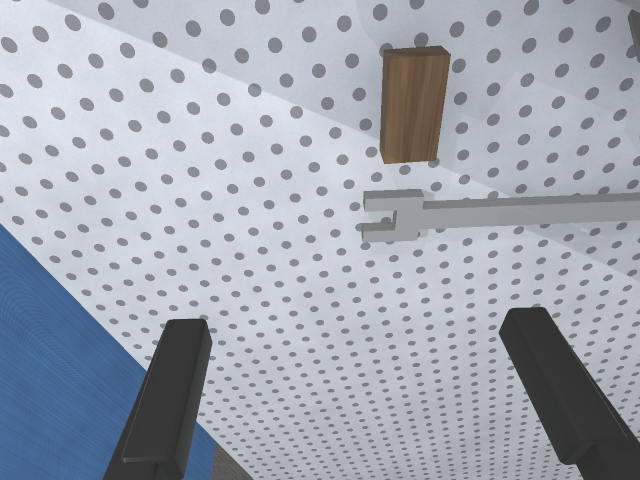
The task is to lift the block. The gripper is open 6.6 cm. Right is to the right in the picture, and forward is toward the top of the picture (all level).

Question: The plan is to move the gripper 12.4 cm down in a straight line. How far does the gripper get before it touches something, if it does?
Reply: About 11.6 cm
